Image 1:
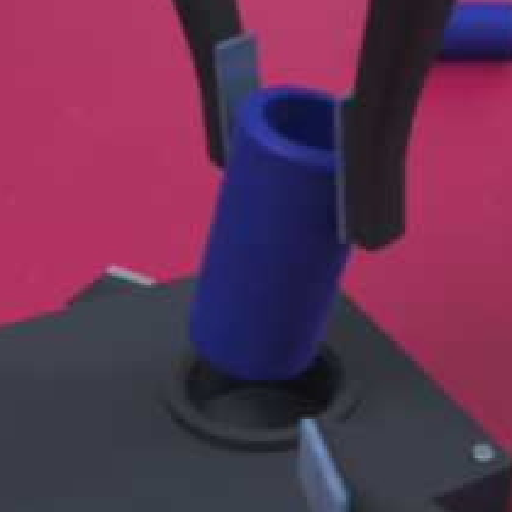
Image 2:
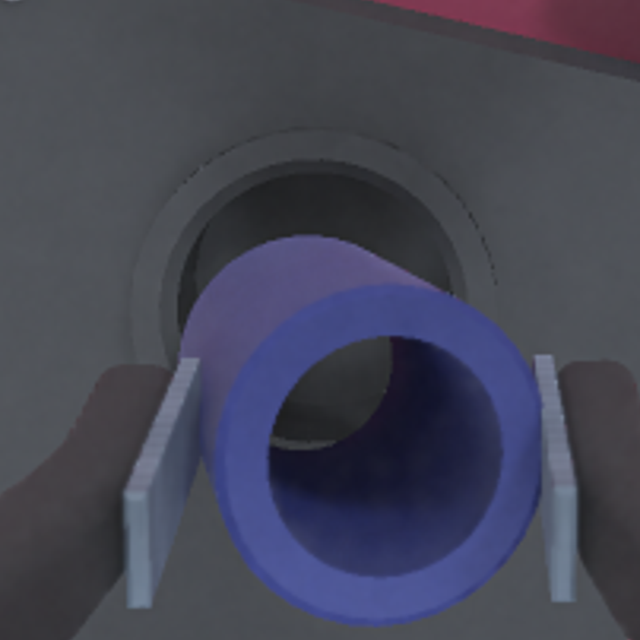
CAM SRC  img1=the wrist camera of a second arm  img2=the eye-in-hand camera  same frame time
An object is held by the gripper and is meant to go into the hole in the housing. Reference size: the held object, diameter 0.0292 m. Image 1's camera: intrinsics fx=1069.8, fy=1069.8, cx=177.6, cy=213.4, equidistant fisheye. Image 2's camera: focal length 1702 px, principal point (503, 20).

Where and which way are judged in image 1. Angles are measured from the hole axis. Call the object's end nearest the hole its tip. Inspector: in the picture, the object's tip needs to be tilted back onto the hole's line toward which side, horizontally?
Right

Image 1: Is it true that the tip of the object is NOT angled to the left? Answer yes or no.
no

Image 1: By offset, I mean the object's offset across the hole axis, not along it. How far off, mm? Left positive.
2.1 mm

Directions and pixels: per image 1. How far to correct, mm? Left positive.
-2.1 mm

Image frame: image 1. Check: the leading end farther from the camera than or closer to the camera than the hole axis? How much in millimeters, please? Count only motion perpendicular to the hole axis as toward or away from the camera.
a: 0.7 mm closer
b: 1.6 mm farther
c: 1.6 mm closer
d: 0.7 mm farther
c

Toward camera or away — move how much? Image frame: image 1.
1.6 mm away from the camera.

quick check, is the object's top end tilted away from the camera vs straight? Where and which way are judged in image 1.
no

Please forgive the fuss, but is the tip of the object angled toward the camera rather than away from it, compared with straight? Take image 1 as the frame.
No
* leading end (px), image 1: (251, 334)
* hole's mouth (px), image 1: (261, 375)
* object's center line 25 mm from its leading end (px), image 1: (278, 244)
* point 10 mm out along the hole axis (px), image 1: (261, 339)
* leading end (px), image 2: (305, 361)
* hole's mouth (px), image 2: (314, 311)
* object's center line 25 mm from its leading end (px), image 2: (336, 397)
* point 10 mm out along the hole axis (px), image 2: (307, 332)
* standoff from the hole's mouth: 12.8 mm
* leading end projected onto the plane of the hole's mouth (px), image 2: (313, 332)
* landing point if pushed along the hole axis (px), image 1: (251, 379)

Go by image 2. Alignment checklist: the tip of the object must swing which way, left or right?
right

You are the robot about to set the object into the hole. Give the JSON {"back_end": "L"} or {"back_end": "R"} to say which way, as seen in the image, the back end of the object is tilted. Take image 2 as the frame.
{"back_end": "R"}
